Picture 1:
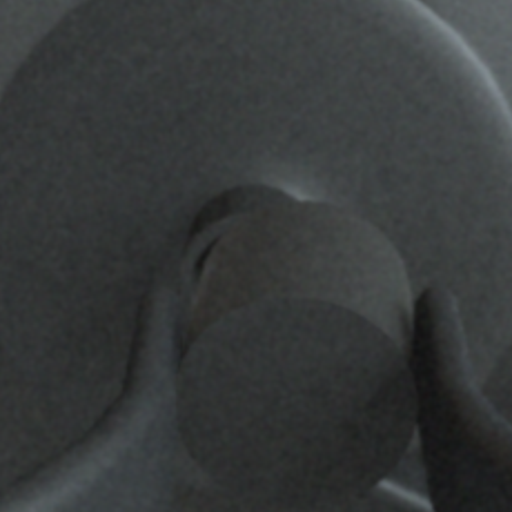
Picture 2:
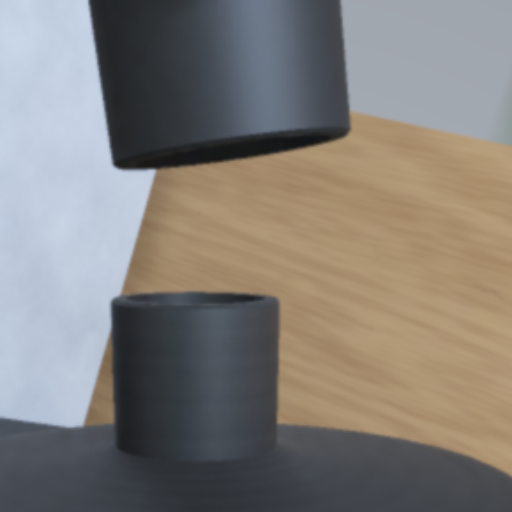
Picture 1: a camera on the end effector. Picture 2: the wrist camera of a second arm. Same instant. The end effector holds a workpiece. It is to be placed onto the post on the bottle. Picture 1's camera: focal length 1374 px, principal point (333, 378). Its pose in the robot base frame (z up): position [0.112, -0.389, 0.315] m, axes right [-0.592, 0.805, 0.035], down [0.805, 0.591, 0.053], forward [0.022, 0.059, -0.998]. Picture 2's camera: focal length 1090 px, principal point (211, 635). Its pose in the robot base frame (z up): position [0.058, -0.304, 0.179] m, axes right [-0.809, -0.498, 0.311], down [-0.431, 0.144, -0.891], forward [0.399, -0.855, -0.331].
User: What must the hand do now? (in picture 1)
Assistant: Tilt the workpiece's rear end 3° right and 7° towards the camera, pivoting on its leading end. Move the workpiece 5.3 mm left and 2.8 mm away from the camera. Then guide it straight on.
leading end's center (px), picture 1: (305, 298)
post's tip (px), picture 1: (252, 287)
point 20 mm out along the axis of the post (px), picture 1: (246, 353)
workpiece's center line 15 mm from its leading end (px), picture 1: (298, 373)
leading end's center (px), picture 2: (231, 152)
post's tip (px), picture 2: (195, 298)
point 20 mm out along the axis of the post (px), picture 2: (194, 52)
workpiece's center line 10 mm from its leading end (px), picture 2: (215, 17)
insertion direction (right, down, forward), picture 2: [0.00, 0.93, 0.37]
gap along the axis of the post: 12.0 mm
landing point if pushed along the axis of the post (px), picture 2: (230, 302)
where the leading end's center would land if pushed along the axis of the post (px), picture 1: (303, 262)

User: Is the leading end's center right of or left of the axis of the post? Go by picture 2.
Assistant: right
